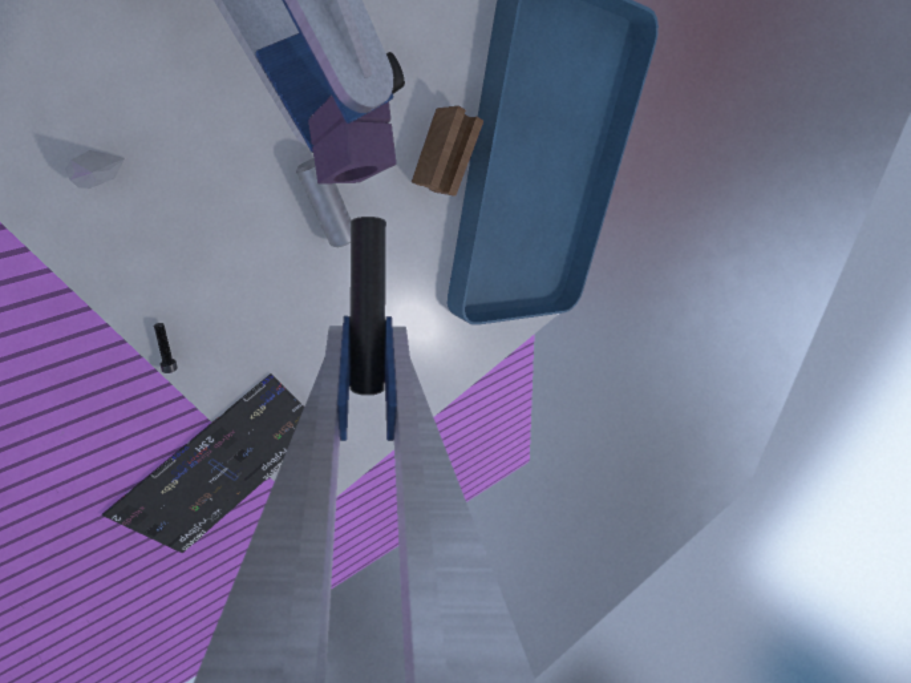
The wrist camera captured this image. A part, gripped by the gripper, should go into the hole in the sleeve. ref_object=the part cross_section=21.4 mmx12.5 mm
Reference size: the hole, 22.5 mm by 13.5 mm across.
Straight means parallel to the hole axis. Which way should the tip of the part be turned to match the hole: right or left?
Left
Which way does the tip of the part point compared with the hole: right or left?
Right
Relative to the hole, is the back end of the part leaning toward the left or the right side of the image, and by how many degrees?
Toward the left side, 8 degrees
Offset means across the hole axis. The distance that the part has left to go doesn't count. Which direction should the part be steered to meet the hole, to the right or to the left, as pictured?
It should be steered to the left.
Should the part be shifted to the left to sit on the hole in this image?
Yes
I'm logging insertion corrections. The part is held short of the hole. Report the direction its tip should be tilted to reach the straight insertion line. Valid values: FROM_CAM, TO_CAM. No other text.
TO_CAM
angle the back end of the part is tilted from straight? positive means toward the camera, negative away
+5°
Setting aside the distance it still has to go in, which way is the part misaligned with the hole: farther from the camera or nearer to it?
Nearer
